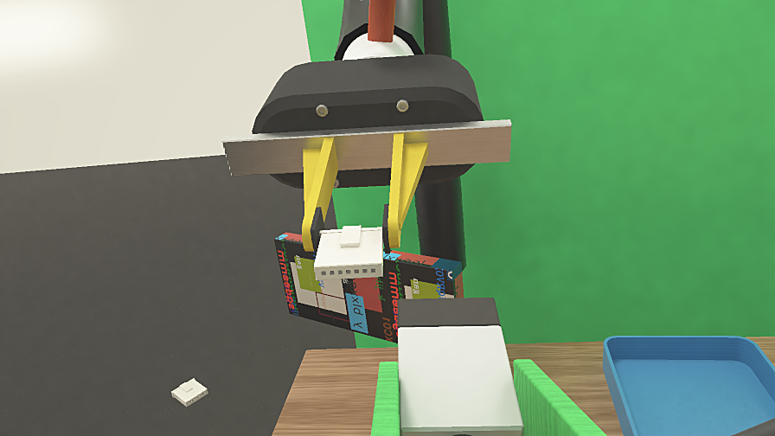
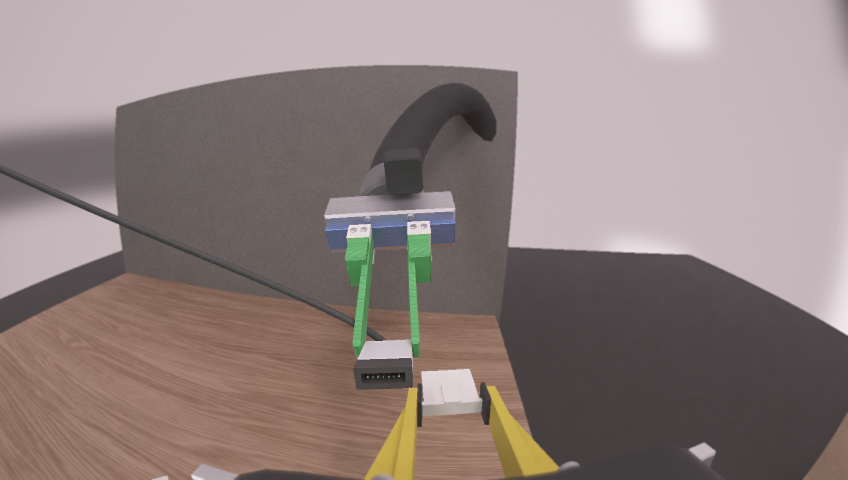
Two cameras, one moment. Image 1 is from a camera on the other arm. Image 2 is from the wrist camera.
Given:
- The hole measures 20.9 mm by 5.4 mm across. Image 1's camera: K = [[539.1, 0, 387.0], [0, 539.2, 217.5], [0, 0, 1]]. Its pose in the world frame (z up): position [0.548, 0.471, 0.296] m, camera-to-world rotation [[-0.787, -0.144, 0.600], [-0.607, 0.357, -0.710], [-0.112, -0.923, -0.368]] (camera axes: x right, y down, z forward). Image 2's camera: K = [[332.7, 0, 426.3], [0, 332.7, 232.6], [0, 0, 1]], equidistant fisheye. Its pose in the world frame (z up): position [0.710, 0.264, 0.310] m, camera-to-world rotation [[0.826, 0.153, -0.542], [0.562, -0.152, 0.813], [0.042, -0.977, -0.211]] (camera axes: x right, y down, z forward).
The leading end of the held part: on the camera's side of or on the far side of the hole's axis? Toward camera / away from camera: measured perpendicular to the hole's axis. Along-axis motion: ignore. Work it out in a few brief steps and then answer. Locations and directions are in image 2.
Image 2: leading end at [445, 374], hole at [383, 378]
Image 1: leading end at [348, 271], hole at [445, 312]
Let g be the gap along the axis, d the offset away from image 2's camera, and s the offset to the right in image 2
s ≈ 27.9 mm
In image 2 it looks -6.5 mm out along the axis: 0.42 g + 0.89 d - 0.19 s = -6.5
In image 1 it looks 14.9 mm out along the axis: 0.71 g - 0.7 d + 0.04 s = 14.9
Solving: g = 12.3 mm, d = -7.2 mm
Final answer: camera's side
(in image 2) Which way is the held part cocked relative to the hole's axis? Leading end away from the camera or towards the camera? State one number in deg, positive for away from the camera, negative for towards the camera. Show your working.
Leading end at [445, 374]
20 mm back along its center line: [451, 402]
If it were straight, that would be at [450, 395]
The difference has a component of 7.6 px away from the camera
At about 2.27 px/mm, that's 7.6 / 2.27 = 3.3 mm
Its back end leans asin(3.3 / 20) = 9° that way, so its leading end points towards the camera
Final answer: -9
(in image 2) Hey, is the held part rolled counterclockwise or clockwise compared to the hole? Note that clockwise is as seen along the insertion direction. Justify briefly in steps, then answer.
Across its leading end, its midline runs from [421, 375] to [469, 373]
Matched to the hole, that would run from [421, 376] to [469, 372]
So it's rolled about 2° clockwise
Final answer: clockwise
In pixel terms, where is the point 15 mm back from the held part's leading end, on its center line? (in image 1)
[351, 248]
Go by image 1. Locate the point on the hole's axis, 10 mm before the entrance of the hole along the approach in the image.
[442, 288]
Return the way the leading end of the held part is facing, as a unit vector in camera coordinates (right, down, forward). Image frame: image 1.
[0.00, 0.42, -0.91]
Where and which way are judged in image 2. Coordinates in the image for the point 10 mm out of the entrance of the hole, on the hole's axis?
[381, 387]
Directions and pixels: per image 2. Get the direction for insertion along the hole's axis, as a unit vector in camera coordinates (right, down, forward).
[-0.04, 0.01, 1.00]
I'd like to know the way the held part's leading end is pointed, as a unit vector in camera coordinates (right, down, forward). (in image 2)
[-0.06, -0.16, 0.99]
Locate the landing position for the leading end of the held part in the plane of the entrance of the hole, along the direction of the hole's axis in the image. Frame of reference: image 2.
[443, 364]
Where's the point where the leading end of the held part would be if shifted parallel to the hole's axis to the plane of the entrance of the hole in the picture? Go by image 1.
[345, 300]
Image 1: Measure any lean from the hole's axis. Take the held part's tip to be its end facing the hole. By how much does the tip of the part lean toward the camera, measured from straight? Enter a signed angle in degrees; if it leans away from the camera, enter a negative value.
10°
